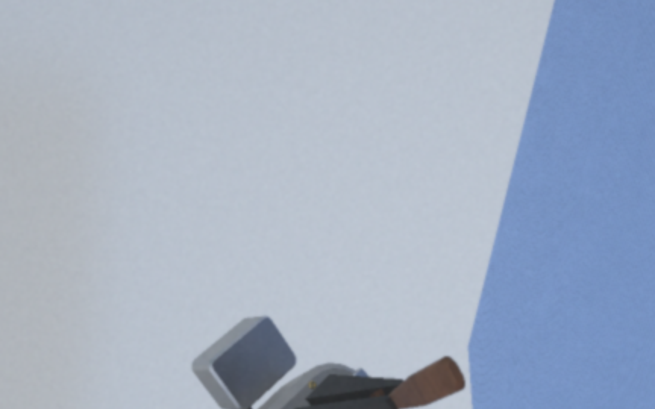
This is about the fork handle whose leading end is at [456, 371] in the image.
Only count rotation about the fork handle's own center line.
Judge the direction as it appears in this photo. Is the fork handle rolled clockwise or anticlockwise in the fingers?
clockwise

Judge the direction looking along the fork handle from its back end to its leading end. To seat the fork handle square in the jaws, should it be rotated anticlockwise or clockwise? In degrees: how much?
clockwise, 16.3°
